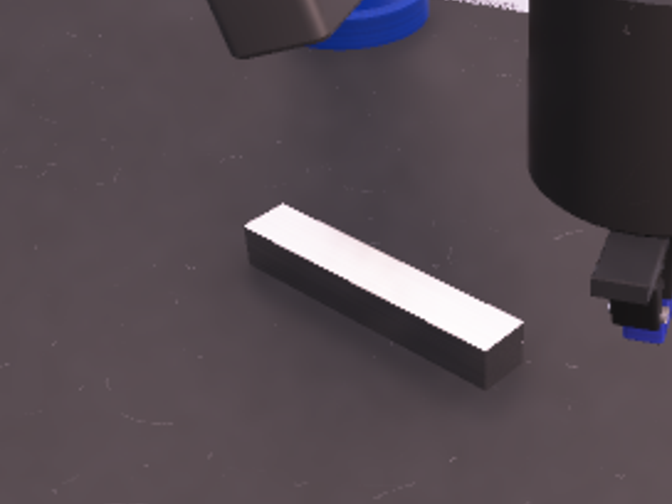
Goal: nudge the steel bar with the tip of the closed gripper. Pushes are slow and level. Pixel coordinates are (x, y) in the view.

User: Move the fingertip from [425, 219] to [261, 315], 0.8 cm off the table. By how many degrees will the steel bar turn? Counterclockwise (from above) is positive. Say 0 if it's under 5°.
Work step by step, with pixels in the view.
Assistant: In the view, it goes mostly left.
The center of mass is at [378, 291].
The push's line passes above the center of mass.
Pushing left, above the center of mass, turns it counterclockwise.
Answer: 52
